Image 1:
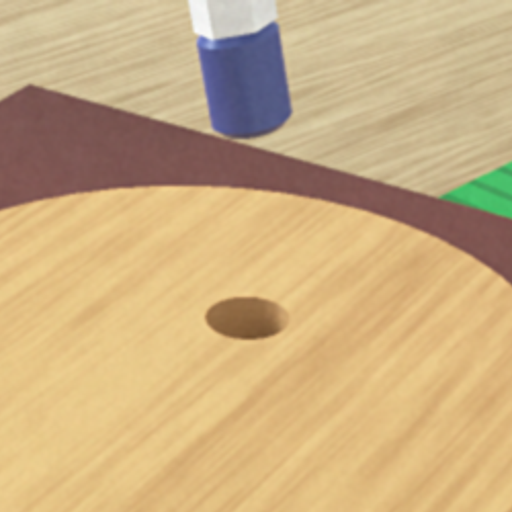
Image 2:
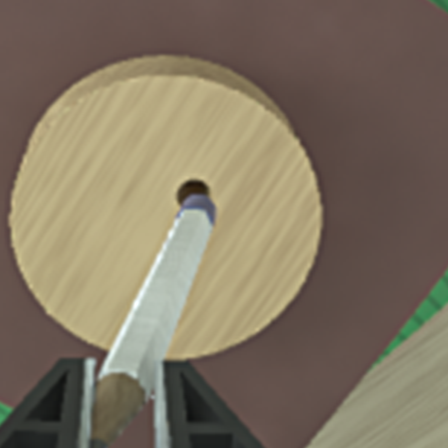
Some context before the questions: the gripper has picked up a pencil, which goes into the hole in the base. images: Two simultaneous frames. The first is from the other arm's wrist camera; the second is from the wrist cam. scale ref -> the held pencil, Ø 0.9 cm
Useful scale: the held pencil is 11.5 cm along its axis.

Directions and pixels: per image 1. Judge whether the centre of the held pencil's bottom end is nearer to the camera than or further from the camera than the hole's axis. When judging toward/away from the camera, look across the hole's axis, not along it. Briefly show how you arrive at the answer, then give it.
Image 1: leading end at (253, 127), hole at (247, 317)
Image 2: leading end at (199, 211), hole at (194, 195)
Let g be the gap along the axis, d the offset away from image 1's camera, and s the offset to the right in image 1
s ≈ -0.1 mm
In image 1 it looks 20.8 mm out along the axis: 0.86 g + 0.51 d = 20.8
In image 2 it looks 3.9 mm out along the axis: 0.38 g - 0.91 d + 0.17 s = 3.9
Solving: g = 21.4 mm, d = 4.6 mm
Final answer: further
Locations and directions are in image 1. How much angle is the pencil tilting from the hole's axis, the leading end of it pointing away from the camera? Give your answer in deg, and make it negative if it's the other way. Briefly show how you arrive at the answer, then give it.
If it were straight, the pencil would be seen about 65° from end-on
It's seen about 71° from end-on
Its back end leans 71 - 65 = 6° further from the camera, so its leading end points nearer to the camera
Final answer: -6
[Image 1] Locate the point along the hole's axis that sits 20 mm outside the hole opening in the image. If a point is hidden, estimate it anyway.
(253, 157)
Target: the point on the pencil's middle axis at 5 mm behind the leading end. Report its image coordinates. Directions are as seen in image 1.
(245, 83)
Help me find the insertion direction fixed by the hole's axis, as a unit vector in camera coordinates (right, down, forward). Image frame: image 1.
[0.02, 0.80, 0.60]
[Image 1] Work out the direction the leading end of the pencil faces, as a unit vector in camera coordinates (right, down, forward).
[0.21, 0.84, 0.50]
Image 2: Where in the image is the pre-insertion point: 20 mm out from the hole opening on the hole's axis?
(198, 225)
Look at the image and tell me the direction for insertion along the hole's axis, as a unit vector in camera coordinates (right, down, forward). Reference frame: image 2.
[-0.10, -0.31, 0.95]
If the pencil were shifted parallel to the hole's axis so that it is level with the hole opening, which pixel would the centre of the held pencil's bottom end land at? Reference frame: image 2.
(194, 179)
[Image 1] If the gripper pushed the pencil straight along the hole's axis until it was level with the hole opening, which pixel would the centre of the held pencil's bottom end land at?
(247, 297)
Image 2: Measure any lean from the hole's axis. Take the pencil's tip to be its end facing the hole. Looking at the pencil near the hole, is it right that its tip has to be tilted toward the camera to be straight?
Yes
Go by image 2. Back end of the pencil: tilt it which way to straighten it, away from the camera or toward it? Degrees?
Away from the camera, 7°
